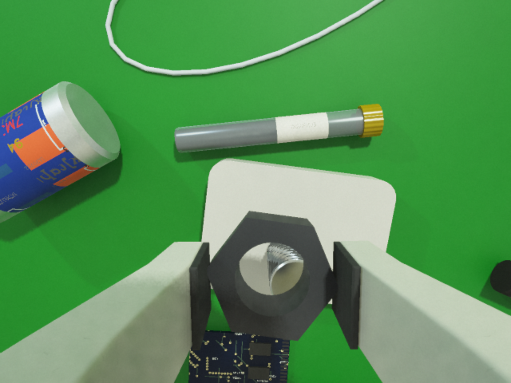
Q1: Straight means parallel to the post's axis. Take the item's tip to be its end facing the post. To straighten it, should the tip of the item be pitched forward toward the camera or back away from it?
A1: The tip should be pitched forward toward the camera.
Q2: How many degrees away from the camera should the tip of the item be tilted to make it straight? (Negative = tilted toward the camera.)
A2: -6°
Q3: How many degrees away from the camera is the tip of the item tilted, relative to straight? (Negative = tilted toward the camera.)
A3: 6°
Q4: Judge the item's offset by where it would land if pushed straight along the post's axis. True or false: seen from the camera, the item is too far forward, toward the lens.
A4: True
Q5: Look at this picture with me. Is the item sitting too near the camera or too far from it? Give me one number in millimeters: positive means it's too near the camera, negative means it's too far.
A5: +16 mm
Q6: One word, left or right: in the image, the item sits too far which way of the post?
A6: left
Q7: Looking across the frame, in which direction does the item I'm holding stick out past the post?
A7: To the left.
